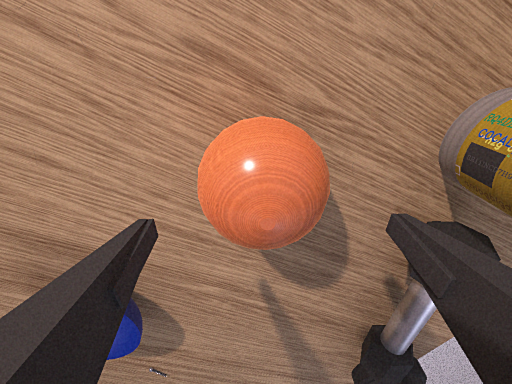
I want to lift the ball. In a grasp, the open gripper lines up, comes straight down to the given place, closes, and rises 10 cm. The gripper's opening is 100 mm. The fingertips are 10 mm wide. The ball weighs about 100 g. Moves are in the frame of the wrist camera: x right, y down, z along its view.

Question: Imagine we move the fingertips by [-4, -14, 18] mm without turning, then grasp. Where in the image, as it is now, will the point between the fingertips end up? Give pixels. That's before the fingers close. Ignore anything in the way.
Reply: [262, 192]

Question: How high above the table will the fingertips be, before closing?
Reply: 43 mm

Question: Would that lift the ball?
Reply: Yes

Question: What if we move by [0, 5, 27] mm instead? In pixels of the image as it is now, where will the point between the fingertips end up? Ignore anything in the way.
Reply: [269, 227]

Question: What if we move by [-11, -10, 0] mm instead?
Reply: [248, 201]
